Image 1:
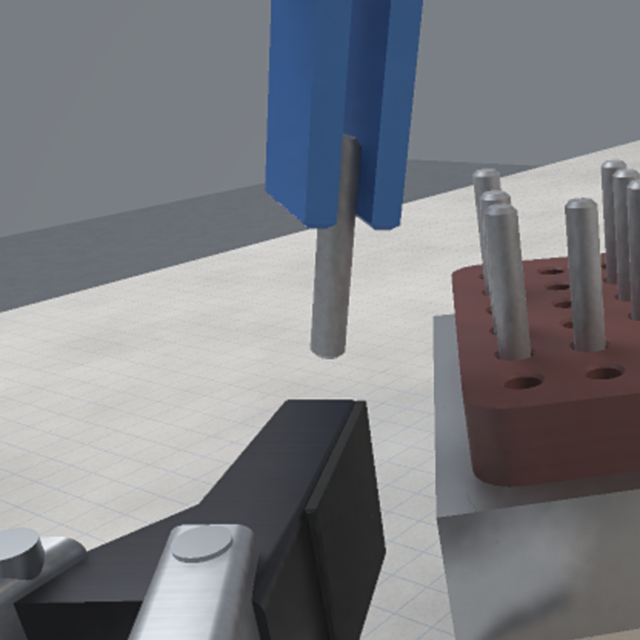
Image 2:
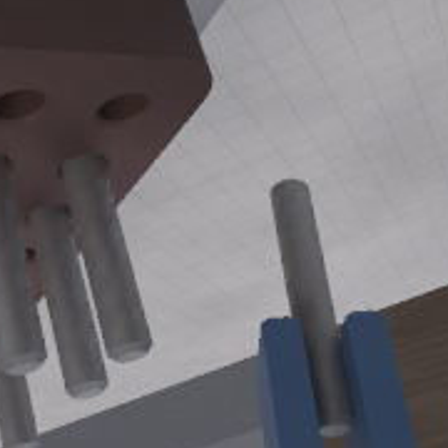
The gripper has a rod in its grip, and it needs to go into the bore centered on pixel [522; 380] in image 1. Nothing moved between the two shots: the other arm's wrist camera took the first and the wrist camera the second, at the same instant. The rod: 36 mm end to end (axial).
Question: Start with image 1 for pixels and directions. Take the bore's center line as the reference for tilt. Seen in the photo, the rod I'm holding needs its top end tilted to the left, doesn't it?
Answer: Yes
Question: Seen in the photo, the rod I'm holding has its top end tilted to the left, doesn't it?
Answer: No
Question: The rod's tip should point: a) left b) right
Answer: b
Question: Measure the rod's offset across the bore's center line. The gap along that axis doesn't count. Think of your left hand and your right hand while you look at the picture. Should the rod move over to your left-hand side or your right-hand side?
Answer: It should move over to the right-hand side.
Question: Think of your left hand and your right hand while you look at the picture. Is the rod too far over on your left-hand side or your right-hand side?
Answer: It's too far over on the left-hand side.
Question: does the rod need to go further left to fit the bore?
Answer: no
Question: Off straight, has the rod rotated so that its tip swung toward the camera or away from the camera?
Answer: Away from the camera
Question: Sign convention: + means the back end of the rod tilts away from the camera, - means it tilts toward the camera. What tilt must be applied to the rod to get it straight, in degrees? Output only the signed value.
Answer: +5
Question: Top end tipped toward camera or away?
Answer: toward
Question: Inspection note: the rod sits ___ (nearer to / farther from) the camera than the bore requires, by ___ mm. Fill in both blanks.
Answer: Farther from, 14 mm
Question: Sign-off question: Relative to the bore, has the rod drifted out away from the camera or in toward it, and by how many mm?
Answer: Out away from the camera, 14 mm
